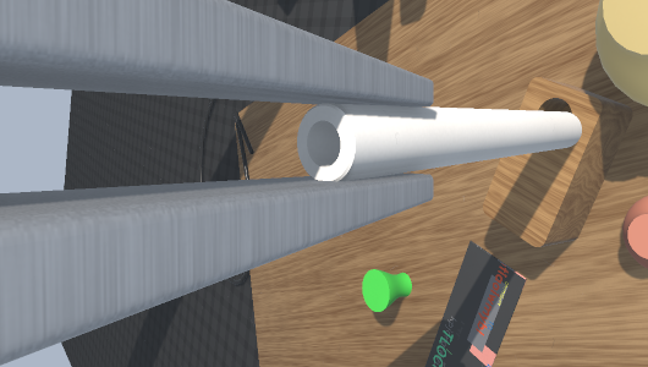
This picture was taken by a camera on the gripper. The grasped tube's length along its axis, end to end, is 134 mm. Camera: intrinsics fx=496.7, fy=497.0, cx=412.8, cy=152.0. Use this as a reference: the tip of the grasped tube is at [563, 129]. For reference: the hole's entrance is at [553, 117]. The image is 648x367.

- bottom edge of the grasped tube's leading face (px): [560, 147]
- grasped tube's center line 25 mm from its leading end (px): [541, 131]
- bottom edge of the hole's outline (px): [550, 137]
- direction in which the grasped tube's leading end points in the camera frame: [0.57, -0.06, 0.82]
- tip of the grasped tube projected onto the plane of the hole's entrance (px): [565, 130]
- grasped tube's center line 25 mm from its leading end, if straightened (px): [529, 125]
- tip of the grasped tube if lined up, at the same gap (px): [551, 117]

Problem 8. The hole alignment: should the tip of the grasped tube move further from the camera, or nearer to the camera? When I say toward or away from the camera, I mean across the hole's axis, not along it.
further

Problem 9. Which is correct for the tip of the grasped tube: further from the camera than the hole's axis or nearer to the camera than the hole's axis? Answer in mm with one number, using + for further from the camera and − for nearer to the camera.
-6.1

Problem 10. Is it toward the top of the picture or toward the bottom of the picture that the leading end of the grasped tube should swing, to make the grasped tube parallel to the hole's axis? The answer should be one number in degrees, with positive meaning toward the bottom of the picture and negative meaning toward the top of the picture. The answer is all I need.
3

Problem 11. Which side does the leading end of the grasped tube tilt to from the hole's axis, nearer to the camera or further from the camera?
further

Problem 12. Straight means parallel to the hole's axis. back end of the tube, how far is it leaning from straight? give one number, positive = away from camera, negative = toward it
-11°
